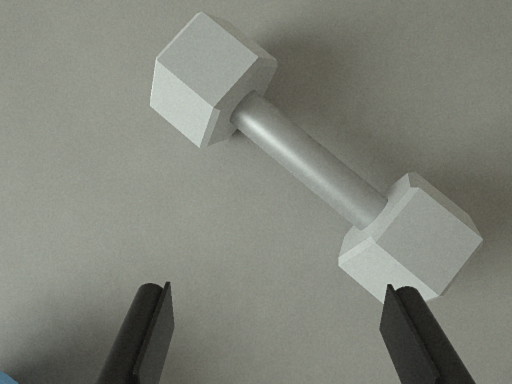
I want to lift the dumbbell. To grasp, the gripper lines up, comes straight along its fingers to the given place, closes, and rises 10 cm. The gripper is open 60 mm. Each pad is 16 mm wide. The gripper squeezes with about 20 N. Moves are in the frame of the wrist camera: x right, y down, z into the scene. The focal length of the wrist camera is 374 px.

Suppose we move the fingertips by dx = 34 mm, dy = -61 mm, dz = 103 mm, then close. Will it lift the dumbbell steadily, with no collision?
No.
